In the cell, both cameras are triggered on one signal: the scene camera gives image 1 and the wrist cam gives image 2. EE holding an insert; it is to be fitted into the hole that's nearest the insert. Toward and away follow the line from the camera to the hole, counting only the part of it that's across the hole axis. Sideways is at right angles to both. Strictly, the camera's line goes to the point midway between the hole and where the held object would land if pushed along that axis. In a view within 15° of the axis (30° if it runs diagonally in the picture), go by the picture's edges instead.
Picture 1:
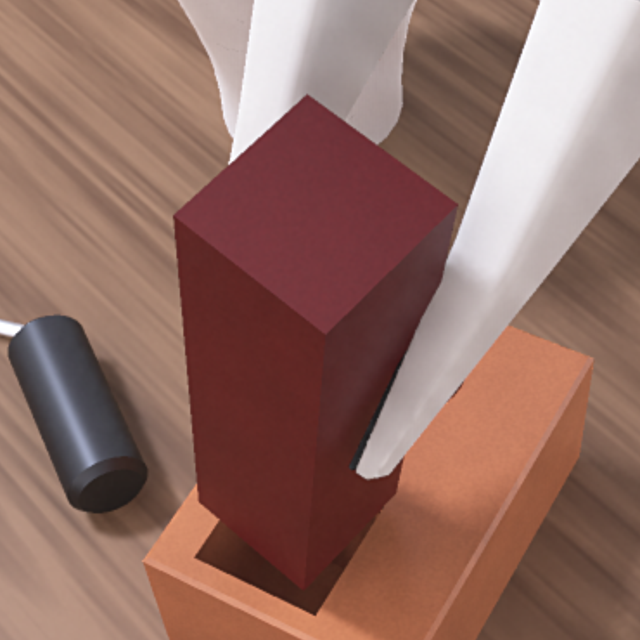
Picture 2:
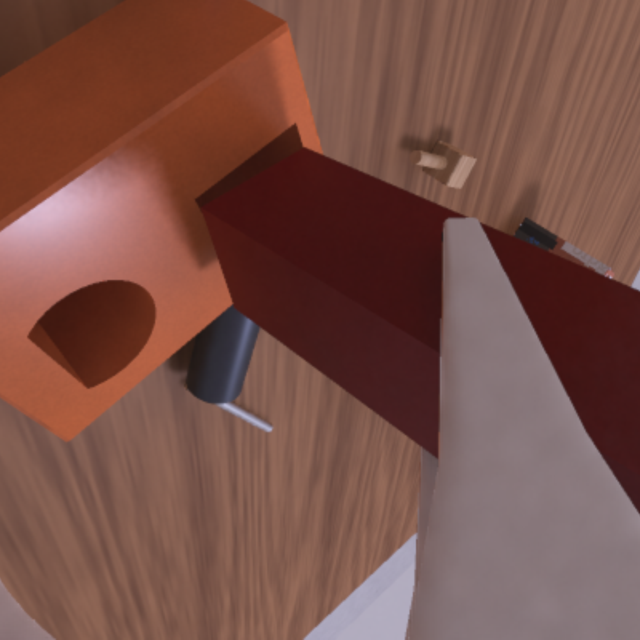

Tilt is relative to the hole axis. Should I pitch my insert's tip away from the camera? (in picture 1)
No.
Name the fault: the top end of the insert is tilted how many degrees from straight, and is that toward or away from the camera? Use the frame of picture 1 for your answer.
9 degrees toward the camera
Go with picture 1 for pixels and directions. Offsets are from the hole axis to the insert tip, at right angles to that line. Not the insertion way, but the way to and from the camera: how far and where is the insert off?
3.2 mm too far from the camera
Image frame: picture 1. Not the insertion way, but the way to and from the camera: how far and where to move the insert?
3.2 mm closer to the camera
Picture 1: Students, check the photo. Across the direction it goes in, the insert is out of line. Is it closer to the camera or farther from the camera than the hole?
Farther
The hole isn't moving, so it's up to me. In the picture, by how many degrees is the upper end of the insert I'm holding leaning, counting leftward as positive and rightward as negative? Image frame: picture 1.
-5°
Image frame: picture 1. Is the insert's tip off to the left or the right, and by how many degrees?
The left, 5°
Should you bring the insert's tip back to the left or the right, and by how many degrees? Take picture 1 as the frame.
The right, 5°
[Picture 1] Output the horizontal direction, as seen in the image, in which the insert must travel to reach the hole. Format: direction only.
left
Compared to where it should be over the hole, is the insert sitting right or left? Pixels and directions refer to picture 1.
right
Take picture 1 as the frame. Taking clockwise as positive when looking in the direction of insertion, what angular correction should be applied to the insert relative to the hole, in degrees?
-12°
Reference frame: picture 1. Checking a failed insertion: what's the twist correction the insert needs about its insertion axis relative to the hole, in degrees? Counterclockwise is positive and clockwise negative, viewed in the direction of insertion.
12°
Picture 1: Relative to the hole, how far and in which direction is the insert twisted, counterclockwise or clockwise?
It's twisted 12° clockwise.
